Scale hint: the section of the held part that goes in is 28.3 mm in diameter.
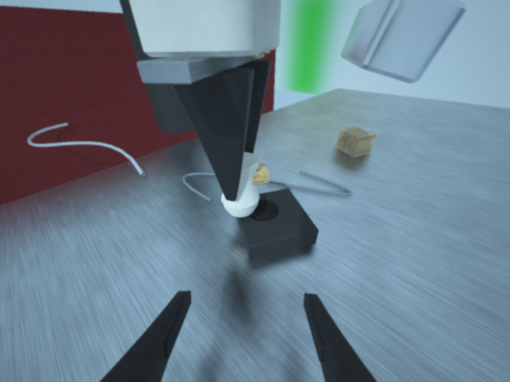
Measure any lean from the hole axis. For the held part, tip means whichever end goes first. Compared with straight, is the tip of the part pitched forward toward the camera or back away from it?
The tip is pitched forward toward the camera.
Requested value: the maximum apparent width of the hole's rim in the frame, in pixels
33 px
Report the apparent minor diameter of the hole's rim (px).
22 px
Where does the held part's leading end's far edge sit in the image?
(241, 201)
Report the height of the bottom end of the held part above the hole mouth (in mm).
3 mm
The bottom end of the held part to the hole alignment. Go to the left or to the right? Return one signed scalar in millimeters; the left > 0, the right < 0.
-18
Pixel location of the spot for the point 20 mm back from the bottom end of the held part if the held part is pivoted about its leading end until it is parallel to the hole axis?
(239, 189)
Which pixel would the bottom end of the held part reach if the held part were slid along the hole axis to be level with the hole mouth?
(241, 211)
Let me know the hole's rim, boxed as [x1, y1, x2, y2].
[246, 199, 279, 221]
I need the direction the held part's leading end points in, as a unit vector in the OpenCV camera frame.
[0.01, 0.84, 0.55]
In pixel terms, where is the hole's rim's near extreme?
(263, 221)
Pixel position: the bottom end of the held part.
(241, 208)
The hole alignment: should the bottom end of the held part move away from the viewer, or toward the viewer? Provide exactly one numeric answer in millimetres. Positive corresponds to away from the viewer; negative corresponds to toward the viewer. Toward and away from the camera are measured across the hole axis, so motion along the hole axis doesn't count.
1
